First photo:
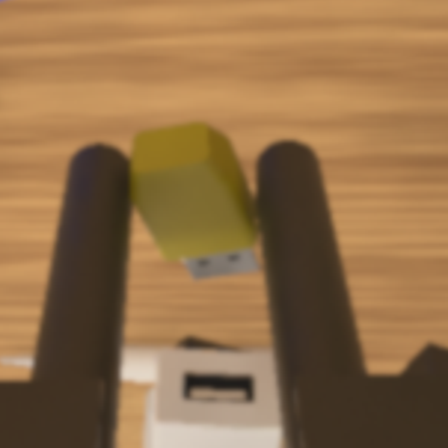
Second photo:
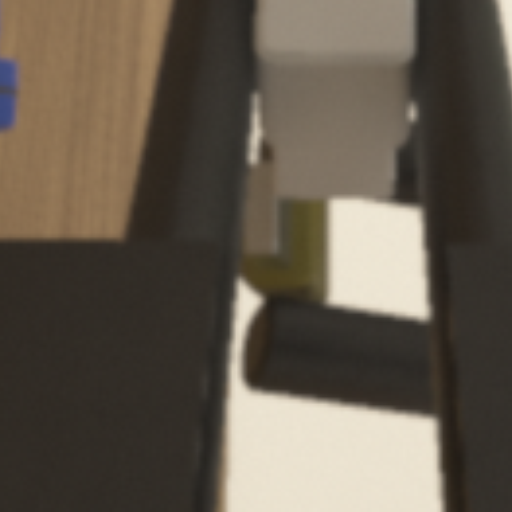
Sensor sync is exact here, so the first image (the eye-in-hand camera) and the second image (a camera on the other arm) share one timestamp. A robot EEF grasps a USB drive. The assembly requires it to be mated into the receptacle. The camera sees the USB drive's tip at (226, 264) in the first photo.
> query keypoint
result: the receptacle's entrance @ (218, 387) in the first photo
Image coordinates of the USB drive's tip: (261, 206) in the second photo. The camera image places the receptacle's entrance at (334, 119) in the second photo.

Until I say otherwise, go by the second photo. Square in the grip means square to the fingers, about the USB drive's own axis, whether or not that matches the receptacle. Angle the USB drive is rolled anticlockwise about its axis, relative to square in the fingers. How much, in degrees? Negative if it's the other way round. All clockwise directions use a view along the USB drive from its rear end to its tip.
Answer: 0.7
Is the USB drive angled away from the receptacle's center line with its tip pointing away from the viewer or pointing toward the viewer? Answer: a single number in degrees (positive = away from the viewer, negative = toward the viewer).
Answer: -17.6
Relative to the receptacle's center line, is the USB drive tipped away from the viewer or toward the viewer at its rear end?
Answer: Away
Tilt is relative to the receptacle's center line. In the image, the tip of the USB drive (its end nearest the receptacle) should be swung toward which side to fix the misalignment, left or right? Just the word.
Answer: right
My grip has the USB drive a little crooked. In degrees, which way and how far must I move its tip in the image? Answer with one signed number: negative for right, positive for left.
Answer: -9.2°
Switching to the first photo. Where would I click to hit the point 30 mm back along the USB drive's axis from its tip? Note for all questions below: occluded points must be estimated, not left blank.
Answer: (180, 169)
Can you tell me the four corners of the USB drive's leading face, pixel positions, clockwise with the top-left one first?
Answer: (192, 257), (259, 246), (261, 271), (193, 281)
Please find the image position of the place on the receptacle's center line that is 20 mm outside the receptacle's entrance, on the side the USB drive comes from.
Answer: (226, 317)
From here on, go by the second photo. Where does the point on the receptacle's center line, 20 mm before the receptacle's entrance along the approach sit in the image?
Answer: (333, 202)
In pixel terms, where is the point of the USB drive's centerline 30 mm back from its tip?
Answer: (297, 248)
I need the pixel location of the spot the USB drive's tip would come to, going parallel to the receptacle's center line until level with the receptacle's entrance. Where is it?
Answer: (257, 119)
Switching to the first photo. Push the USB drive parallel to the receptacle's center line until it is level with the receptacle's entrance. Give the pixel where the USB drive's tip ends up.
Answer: (218, 337)
